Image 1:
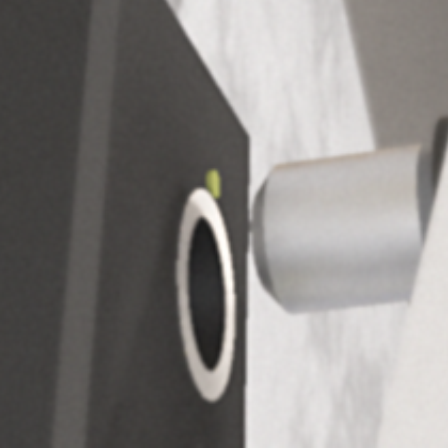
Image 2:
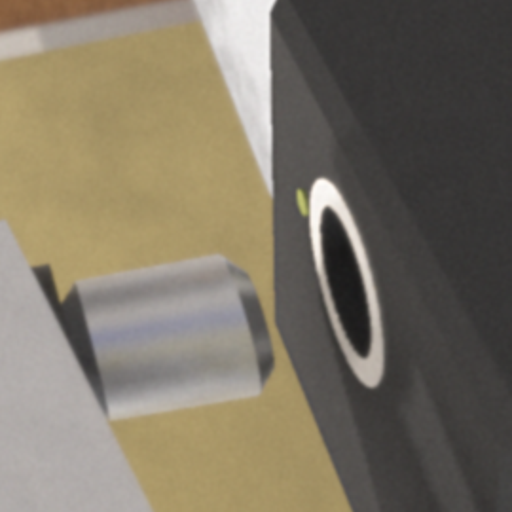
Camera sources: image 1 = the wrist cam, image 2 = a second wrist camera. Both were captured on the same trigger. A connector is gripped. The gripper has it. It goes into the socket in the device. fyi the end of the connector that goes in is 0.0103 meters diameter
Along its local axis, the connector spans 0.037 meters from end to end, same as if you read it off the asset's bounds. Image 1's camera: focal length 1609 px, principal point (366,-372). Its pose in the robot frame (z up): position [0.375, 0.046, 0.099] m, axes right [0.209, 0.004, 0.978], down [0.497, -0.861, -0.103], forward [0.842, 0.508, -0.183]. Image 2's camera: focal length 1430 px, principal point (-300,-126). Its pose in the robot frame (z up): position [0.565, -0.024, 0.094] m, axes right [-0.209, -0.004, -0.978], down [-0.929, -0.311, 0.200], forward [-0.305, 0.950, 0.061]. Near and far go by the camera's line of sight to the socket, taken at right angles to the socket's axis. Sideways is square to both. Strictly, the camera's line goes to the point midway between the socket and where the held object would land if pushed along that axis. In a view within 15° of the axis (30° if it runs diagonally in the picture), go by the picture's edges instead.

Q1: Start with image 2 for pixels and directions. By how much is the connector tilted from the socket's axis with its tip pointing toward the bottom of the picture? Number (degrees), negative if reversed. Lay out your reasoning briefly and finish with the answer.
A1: Tip at (258,319)
10 mm back along its center line: (124,343)
If it were straight, that would be at (122,335)
The difference has a component of 8.4 px toward the bottom of the picture
At about 14.05 px/mm, that's 8.4 / 14.05 = 0.6 mm
Its rear end leans asin(0.6 / 10) = 3° that way, so its tip points toward the top of the picture
Final answer: -3
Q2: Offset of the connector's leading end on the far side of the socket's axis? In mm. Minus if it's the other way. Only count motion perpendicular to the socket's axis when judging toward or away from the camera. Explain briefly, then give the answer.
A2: Image 2: tip at (258,319), socket at (345,280)
Image 1: tip at (266,240), socket at (207,292)
Let g be the gap along the axis, d the offset away from image 2's camera, and s the offset downward in image 2
s ≈ 2.0 mm
In image 2 it looks 6.5 mm out along the axis: 0.97 g + 0.23 d = 6.5
In image 1 it looks -3.0 mm across the axis (down is positive): -0.89 d + 0.46 s = -3.0
Solving: g = 5.7 mm, d = 4.4 mm
Final answer: +4.4
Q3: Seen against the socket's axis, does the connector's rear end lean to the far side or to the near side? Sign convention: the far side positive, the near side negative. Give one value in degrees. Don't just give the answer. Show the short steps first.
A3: If it were straight, the connector would be seen about 80° from end-on
It's seen about 82° from end-on
Its rear end leans 82 - 80 = 2° to the far side, so its tip points to the near side
Final answer: +2
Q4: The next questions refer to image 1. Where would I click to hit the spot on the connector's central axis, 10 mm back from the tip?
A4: (400,223)
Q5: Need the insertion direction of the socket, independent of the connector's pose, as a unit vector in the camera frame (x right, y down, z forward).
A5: [-0.98, 0.16, 0.13]
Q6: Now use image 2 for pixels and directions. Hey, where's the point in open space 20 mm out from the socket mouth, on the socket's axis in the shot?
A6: (63,314)
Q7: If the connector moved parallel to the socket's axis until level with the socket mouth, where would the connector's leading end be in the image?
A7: (337,310)
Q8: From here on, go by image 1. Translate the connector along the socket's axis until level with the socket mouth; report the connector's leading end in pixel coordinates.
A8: (190,249)
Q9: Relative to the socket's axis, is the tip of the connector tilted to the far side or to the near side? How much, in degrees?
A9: 4° to the far side
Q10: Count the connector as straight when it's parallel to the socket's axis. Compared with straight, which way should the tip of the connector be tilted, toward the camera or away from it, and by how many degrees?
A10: Toward the camera, 4°
